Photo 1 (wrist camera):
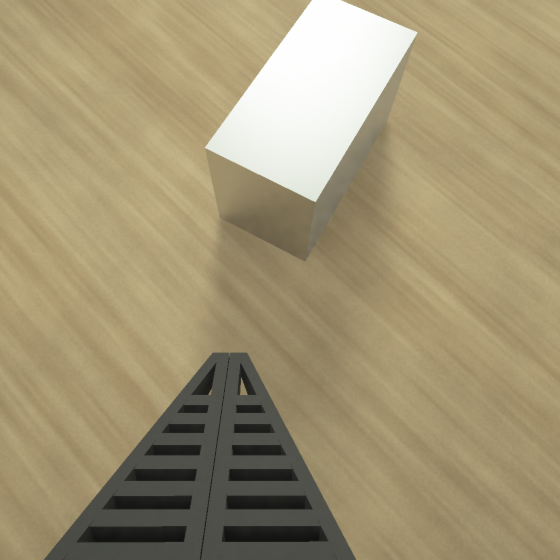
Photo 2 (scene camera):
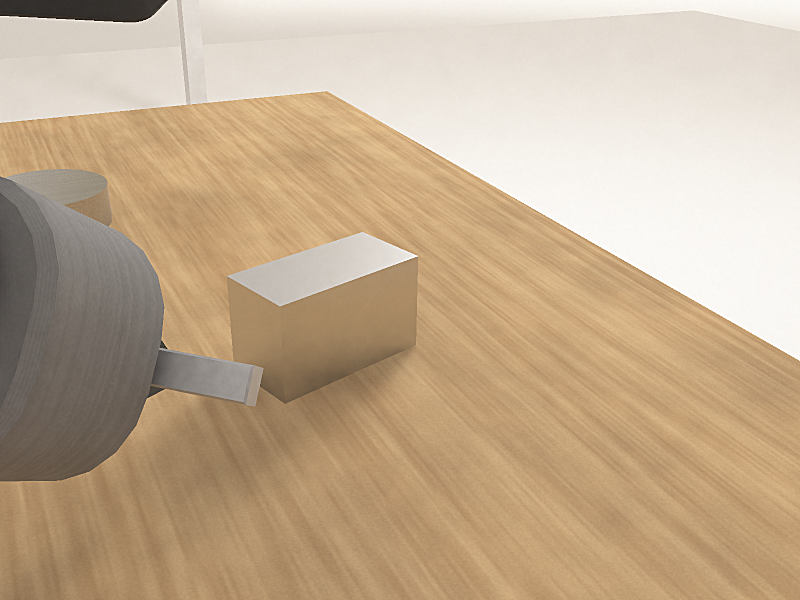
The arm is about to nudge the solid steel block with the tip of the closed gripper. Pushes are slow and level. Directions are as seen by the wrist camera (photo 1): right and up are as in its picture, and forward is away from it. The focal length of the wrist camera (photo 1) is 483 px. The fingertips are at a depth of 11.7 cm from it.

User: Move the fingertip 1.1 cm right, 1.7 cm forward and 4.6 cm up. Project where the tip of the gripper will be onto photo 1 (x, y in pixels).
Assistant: (274, 181)

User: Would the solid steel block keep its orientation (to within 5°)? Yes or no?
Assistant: Yes

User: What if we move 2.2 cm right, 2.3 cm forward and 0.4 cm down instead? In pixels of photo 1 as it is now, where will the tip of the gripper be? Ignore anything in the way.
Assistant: (315, 359)

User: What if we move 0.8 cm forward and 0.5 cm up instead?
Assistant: (233, 335)
